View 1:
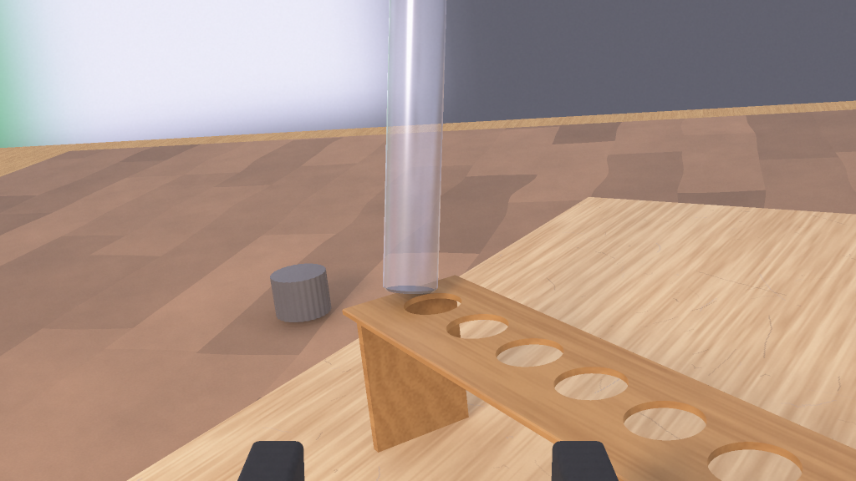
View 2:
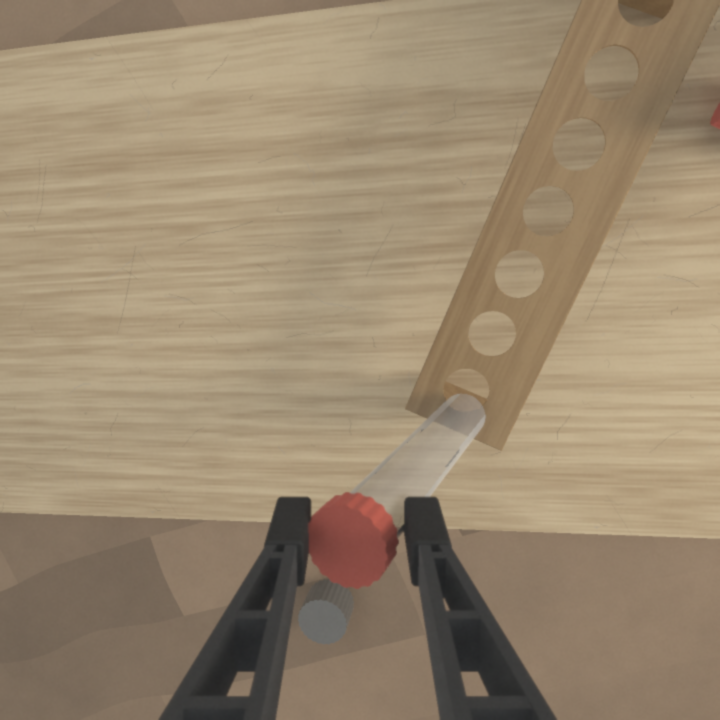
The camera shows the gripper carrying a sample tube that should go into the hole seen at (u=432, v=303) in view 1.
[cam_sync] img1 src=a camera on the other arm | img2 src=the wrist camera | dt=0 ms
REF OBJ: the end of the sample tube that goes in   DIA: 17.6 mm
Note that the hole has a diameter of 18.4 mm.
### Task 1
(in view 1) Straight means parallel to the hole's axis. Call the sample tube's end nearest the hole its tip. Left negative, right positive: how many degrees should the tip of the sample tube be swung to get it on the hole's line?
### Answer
8.0°

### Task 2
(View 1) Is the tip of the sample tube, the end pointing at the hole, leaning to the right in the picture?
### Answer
No

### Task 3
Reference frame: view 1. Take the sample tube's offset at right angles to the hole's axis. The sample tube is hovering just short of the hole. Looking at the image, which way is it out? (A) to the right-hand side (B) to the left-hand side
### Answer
B

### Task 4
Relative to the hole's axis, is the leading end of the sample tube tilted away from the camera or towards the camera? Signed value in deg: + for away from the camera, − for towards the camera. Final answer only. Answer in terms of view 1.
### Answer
-10.1

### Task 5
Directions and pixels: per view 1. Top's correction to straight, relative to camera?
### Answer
10.1° toward the camera.

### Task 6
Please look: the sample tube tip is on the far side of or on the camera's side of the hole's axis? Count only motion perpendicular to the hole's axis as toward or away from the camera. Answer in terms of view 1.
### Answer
far side
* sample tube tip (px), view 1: (410, 289)
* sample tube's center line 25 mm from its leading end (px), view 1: (412, 211)
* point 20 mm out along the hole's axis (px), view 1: (425, 243)
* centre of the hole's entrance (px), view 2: (466, 390)
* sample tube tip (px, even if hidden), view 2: (464, 414)
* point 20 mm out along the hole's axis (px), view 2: (464, 404)
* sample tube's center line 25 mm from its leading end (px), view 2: (447, 433)
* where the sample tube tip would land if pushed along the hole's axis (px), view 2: (464, 411)
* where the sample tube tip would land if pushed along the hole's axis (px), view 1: (411, 299)

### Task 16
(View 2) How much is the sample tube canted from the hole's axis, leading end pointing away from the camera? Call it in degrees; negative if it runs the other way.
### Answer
-1.0
